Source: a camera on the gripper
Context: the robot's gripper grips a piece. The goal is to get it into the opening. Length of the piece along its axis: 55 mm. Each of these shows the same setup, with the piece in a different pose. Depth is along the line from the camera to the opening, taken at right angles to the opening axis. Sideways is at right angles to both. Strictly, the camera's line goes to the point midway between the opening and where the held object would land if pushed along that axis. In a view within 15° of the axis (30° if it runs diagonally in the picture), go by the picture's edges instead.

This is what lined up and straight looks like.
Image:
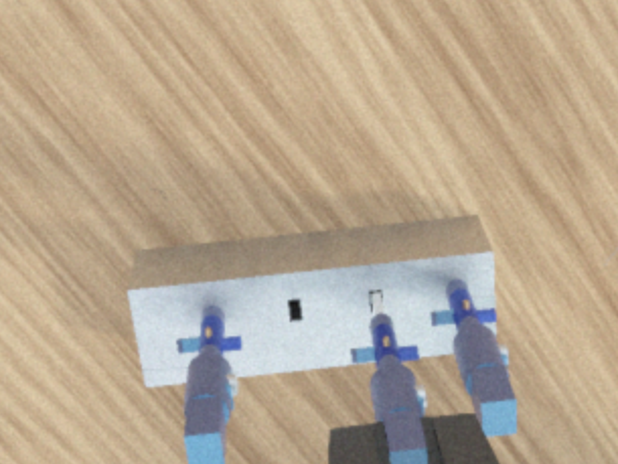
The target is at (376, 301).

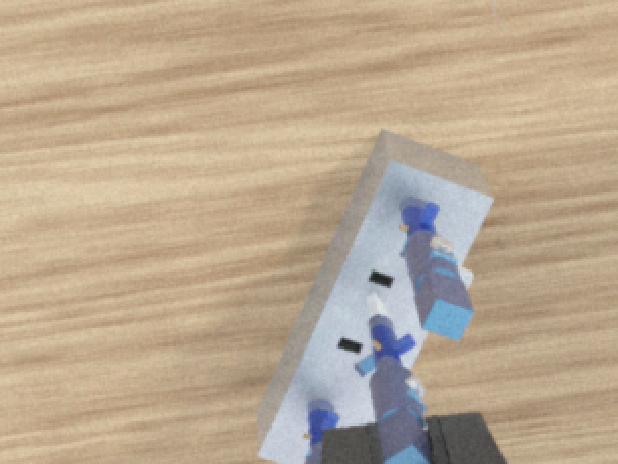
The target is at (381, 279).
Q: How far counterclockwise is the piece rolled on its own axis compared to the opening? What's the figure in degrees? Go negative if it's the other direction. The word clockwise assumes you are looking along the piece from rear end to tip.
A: -33
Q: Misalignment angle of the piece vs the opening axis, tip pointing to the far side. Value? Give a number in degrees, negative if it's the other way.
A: 0
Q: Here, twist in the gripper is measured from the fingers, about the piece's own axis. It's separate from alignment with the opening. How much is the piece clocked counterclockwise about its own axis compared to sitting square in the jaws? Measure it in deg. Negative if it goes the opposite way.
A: 30
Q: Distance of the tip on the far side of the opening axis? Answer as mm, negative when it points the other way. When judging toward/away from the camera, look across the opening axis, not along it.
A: 3.5
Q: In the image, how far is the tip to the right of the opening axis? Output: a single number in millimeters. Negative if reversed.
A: -1.8
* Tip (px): (376, 301)

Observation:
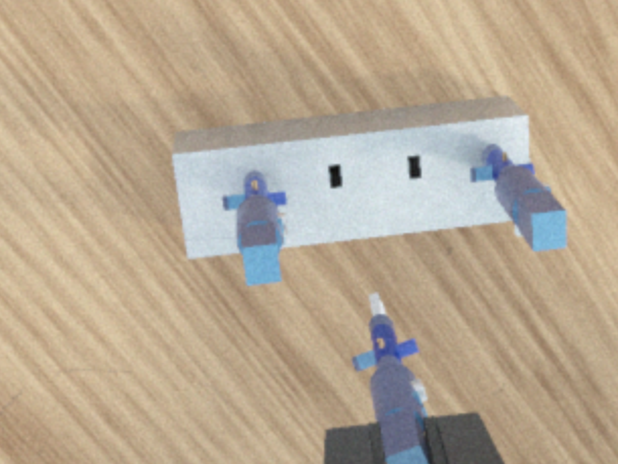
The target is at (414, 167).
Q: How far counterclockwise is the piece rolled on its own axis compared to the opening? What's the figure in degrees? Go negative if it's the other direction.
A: 17
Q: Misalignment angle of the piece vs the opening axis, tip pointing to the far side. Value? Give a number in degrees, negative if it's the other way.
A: -4
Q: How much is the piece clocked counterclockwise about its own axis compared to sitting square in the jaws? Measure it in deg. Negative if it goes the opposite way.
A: 17
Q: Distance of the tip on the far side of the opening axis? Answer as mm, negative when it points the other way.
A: 18.0
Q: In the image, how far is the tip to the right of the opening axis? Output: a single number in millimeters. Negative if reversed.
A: -16.9
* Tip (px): (376, 301)

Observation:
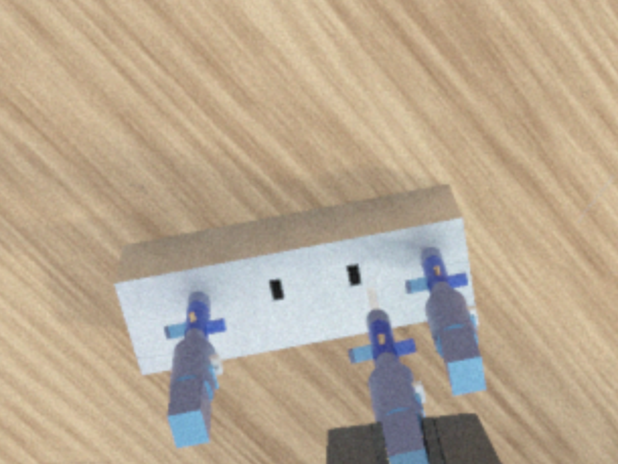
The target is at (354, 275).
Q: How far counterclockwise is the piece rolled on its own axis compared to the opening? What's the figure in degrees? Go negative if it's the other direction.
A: 2
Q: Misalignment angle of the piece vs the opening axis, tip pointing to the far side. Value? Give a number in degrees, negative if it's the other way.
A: -2
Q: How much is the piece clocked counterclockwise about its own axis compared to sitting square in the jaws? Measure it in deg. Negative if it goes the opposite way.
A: 8
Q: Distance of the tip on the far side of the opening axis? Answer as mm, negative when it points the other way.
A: -0.1
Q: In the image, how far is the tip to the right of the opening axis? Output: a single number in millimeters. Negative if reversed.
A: 2.8
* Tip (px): (372, 295)

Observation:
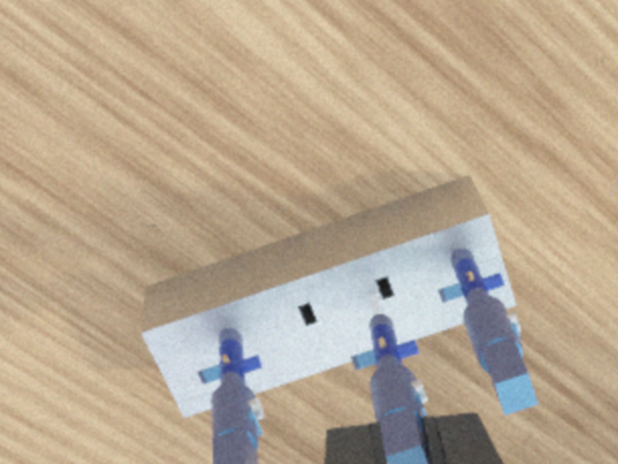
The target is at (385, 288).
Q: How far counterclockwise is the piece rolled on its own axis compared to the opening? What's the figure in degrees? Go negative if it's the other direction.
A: 0
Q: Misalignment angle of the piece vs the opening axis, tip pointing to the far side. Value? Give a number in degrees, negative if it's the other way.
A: 4
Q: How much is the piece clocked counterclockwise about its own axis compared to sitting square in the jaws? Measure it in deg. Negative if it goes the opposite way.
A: 14
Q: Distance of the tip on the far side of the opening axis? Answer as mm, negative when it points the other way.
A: 2.4
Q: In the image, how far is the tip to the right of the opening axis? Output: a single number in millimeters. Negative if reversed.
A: -2.3
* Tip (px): (376, 301)

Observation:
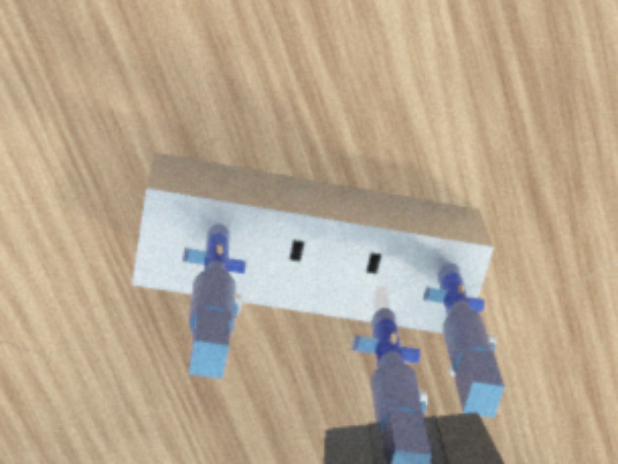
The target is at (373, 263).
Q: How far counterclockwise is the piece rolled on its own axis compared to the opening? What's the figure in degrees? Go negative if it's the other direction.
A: 0
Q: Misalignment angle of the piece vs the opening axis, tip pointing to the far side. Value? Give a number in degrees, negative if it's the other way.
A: 0
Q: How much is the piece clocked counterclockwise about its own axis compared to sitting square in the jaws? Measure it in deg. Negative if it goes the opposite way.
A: -17
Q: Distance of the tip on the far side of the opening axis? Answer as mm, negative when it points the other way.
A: 0.0
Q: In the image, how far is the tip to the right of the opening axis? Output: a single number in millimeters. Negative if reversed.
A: -0.1
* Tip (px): (378, 294)

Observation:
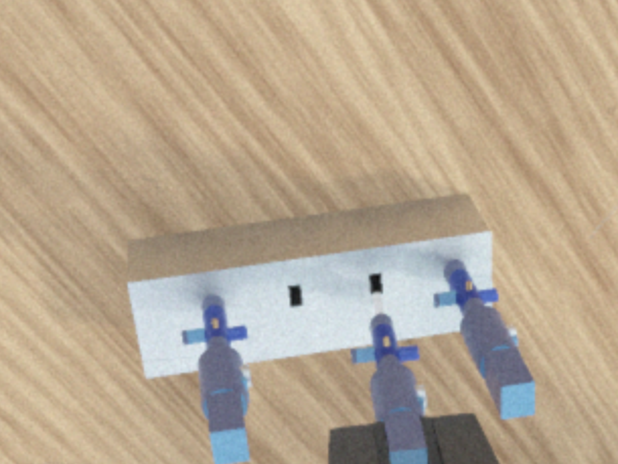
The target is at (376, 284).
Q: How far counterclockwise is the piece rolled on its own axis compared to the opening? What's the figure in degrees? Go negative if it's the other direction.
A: 0
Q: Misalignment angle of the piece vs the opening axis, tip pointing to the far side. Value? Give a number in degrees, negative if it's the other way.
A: 4
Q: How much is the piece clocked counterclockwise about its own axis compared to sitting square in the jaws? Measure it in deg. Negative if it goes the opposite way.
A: 0
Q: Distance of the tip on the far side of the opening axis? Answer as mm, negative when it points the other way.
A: 2.1
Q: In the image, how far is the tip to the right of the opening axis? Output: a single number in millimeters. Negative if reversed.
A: -1.1
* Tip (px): (376, 301)
